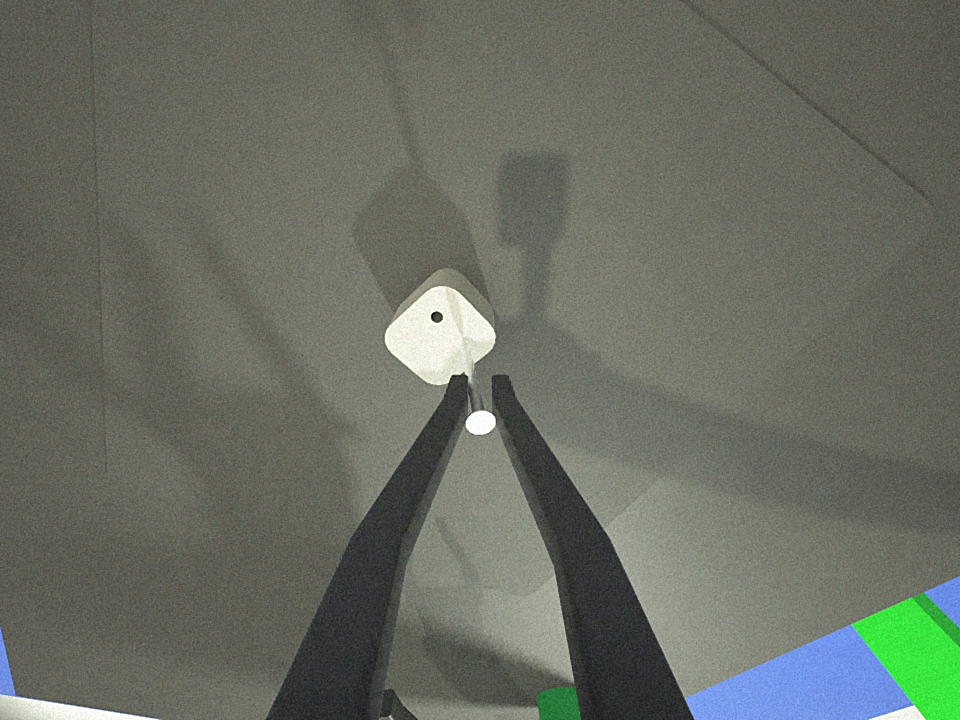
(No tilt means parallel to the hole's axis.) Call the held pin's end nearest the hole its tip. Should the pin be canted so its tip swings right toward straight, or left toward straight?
Right

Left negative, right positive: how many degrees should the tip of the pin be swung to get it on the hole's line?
7°

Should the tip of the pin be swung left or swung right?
It should be swung right.

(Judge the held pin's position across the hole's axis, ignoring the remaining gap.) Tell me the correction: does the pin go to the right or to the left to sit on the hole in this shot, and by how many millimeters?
To the left, 15.2 millimeters

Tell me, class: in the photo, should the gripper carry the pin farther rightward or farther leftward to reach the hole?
It should carry it farther leftward.

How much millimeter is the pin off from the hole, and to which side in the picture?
15.2 mm to the right

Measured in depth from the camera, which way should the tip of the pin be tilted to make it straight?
Toward the camera

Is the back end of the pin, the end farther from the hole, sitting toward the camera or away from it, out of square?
Toward the camera

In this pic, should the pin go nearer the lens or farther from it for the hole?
Nearer

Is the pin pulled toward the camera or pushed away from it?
pushed

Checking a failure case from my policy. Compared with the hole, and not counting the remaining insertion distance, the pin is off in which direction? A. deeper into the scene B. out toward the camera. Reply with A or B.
A
